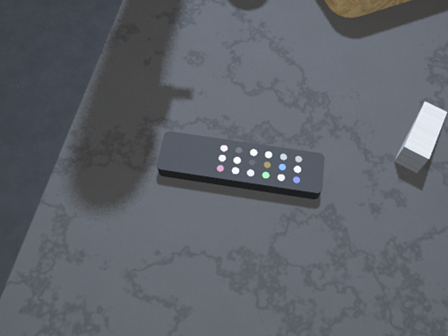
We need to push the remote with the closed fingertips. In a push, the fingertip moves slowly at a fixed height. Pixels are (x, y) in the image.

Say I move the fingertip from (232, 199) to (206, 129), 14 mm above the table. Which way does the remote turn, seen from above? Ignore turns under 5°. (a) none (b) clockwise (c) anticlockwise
b

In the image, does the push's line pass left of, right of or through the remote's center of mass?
Left of it

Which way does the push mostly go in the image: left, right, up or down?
up
